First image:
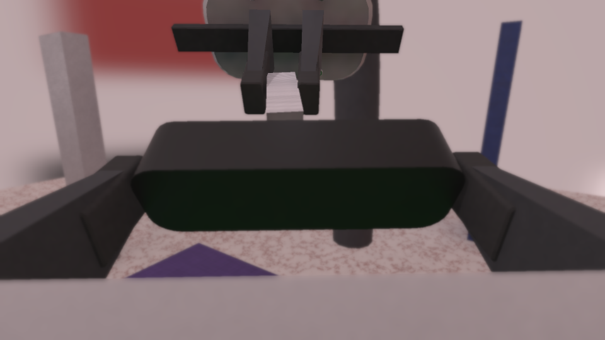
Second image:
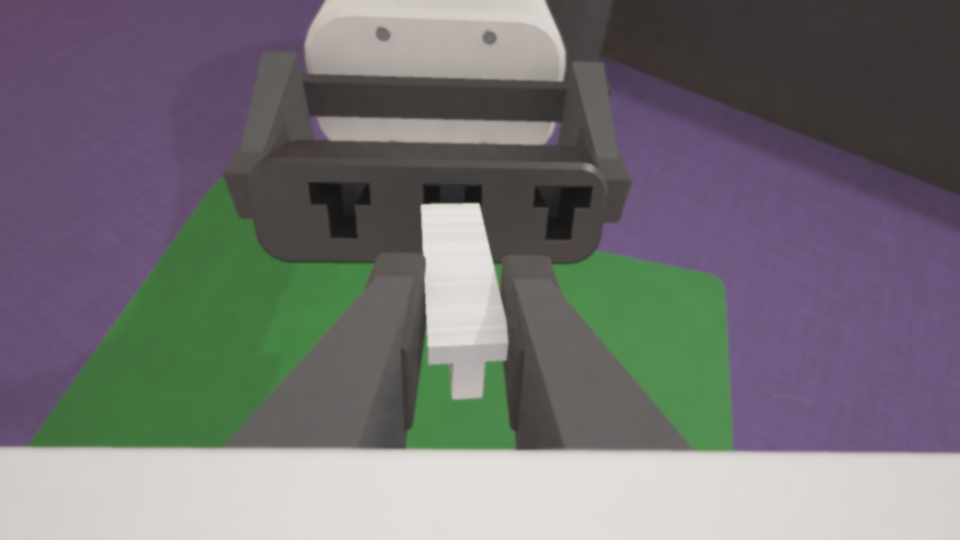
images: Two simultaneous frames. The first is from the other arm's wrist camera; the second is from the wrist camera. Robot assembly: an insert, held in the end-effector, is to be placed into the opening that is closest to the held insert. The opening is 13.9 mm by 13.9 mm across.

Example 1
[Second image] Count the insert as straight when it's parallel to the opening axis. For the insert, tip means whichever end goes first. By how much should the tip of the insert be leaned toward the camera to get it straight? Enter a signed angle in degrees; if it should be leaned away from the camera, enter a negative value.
-11.0°
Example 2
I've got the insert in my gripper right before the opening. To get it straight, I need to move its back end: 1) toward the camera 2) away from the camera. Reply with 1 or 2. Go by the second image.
1
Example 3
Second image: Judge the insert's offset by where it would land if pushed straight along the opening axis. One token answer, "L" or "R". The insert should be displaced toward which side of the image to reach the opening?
R
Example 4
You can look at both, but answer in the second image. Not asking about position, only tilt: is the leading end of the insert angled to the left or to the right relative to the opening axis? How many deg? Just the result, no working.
3.8° left
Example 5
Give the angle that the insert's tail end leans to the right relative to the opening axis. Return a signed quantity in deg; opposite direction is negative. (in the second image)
3.8
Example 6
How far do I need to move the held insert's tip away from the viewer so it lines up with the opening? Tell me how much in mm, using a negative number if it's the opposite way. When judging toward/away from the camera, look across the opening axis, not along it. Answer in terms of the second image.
0.1
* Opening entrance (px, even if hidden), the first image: x=282, y=149
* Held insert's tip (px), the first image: x=285, y=128
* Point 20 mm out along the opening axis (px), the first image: x=284, y=112
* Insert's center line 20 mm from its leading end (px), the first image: x=283, y=105
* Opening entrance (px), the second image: x=452, y=213
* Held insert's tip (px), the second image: x=450, y=228
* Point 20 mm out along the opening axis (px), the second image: x=453, y=246
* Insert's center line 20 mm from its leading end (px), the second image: x=457, y=285
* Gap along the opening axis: 10.6 mm
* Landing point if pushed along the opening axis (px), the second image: x=449, y=212
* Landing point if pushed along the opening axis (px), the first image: x=284, y=149
